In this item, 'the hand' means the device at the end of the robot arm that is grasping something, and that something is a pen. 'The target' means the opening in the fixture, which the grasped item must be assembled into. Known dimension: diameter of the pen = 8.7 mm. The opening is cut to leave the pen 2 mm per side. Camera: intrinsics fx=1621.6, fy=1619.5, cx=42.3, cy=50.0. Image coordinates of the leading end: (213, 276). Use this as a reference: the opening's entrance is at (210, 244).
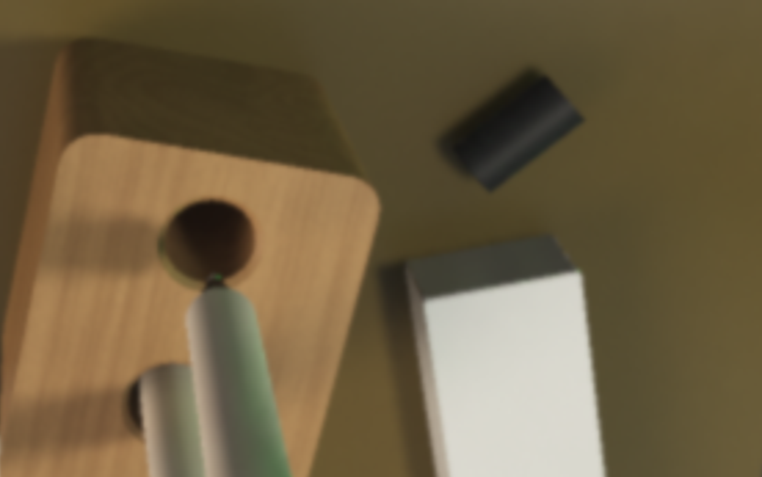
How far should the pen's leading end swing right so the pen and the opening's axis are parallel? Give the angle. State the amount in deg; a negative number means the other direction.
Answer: -1
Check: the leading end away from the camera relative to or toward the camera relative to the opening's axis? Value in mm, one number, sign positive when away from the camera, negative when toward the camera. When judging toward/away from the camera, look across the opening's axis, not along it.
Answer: -0.2
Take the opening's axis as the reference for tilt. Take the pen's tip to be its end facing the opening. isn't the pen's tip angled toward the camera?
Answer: no
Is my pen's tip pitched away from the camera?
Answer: Yes.
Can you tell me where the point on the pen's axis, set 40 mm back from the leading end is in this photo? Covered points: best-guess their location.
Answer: (240, 429)
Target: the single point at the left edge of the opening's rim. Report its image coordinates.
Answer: (165, 254)
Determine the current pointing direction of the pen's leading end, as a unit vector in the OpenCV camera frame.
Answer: [0.03, -0.28, 0.96]
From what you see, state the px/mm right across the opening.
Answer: 7.2
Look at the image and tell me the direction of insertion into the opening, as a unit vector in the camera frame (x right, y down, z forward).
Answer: [0.00, -0.32, 0.95]
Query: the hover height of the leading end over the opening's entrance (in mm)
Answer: 10.0 mm
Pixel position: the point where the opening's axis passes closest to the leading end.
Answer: (218, 276)
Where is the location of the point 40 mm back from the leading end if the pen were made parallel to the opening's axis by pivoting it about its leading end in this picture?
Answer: (250, 441)
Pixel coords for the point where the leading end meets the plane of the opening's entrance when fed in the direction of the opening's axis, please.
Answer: (206, 244)
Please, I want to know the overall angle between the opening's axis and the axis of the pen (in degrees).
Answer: 3°
